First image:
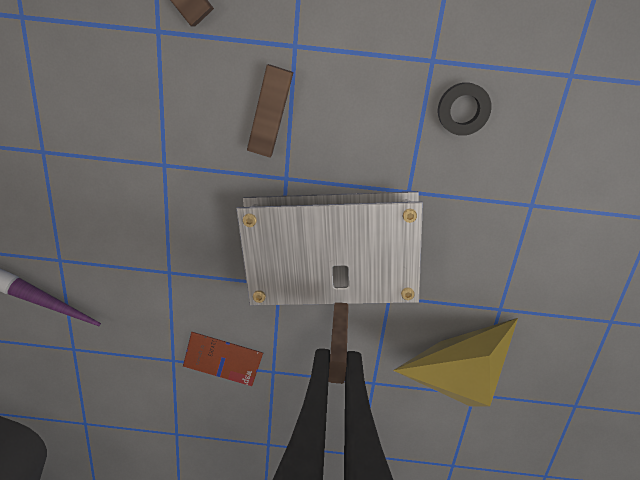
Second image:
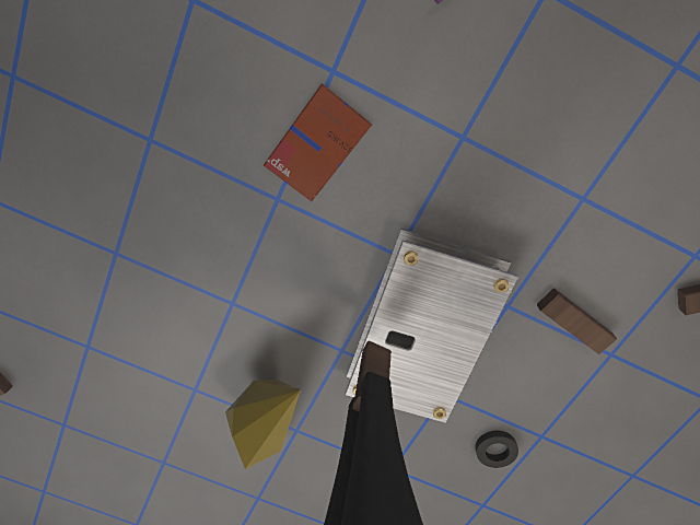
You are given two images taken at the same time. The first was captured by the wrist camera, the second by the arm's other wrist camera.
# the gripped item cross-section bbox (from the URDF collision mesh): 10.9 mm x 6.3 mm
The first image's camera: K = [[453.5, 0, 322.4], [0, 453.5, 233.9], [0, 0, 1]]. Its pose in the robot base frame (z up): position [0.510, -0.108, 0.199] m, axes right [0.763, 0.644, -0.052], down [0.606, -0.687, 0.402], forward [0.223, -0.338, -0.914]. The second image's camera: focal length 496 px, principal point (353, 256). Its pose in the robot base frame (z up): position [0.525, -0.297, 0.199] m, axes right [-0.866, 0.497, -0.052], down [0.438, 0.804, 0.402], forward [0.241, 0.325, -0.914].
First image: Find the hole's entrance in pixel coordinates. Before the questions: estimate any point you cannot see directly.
(340, 277)

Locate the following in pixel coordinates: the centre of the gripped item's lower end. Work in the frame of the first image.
(340, 312)

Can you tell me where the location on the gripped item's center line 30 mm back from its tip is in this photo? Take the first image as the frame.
(337, 360)

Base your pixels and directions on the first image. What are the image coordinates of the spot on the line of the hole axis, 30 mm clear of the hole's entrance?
(339, 314)

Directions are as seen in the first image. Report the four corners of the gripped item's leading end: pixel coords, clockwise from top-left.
(334, 302), (348, 303), (346, 322), (332, 321)

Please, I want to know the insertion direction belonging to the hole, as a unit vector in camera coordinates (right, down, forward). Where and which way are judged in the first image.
[0.05, -0.40, 0.91]

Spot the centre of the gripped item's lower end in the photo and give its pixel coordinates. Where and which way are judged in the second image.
(376, 351)

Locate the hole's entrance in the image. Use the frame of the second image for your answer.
(400, 340)

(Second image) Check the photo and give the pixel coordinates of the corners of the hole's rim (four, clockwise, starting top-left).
(389, 330), (415, 338), (410, 351), (384, 343)

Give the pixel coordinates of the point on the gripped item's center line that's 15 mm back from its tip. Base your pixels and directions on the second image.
(374, 372)

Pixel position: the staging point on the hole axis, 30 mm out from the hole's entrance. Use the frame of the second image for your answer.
(402, 384)

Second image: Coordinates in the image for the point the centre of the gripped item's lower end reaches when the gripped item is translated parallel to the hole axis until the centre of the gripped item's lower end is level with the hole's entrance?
(377, 334)

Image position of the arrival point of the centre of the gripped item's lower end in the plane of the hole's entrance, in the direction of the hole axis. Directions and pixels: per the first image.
(341, 297)

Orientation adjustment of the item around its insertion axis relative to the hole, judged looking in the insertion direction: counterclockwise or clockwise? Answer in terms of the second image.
counterclockwise

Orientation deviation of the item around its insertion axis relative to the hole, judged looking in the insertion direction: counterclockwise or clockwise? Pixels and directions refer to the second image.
clockwise

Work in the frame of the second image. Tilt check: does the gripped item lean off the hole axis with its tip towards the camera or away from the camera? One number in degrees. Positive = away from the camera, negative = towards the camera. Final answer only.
2.5

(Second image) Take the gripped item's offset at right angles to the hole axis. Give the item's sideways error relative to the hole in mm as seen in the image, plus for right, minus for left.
-9.9 mm

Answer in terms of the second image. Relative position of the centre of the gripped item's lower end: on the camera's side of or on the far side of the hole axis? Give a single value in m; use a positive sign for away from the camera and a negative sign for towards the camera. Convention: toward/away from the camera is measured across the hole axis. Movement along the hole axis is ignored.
-0.0037

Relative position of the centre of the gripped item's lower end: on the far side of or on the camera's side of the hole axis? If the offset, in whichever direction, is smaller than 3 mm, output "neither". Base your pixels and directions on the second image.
Camera's side
